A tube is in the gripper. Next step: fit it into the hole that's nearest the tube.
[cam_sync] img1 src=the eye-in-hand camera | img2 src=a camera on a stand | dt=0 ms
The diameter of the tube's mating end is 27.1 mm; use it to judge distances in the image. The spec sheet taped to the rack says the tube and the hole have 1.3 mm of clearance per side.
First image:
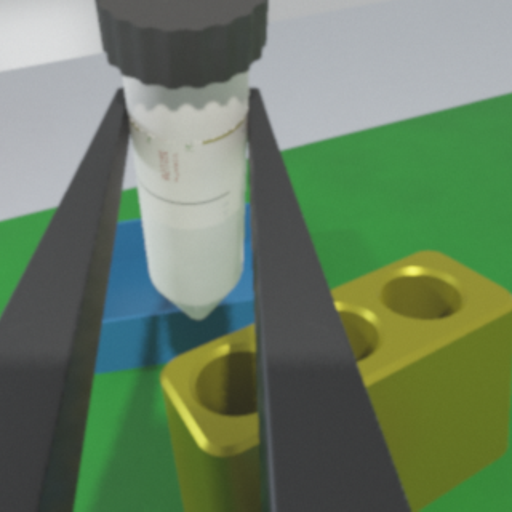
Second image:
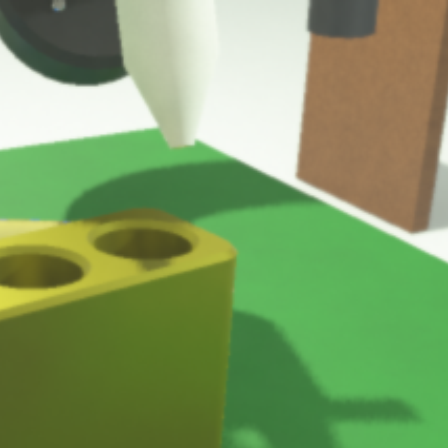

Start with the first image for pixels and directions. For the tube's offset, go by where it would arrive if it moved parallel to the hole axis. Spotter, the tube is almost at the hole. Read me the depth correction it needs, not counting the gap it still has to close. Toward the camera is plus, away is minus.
+1.4 mm
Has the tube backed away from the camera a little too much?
Yes
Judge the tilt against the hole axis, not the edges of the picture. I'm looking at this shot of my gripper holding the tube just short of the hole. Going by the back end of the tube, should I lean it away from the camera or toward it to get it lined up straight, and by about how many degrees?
Away from the camera, 23°
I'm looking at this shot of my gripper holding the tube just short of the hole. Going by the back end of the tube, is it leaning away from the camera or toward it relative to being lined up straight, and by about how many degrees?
Toward the camera, 23°
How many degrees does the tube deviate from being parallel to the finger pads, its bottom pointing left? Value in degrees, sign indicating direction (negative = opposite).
0
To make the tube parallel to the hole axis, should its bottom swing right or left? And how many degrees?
4° right
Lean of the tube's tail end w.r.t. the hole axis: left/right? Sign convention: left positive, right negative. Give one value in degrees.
-4
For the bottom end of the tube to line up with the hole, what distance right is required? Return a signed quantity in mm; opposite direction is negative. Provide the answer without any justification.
10.0
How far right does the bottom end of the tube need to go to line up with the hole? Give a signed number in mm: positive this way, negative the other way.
10.0
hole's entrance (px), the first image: (238, 376)
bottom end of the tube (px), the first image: (198, 309)
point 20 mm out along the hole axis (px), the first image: (232, 326)
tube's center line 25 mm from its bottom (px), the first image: (196, 262)
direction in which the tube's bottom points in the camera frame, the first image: [0.00, 0.75, 0.67]
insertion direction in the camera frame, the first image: [0.11, 0.94, 0.34]
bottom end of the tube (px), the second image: (182, 146)
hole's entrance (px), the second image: (143, 239)
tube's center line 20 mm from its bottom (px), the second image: (173, 74)
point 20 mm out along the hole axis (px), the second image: (146, 172)
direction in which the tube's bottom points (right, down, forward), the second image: [0.14, 0.97, 0.18]
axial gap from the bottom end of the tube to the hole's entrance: 27.4 mm
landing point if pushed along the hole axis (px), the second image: (176, 238)
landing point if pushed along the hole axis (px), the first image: (208, 378)
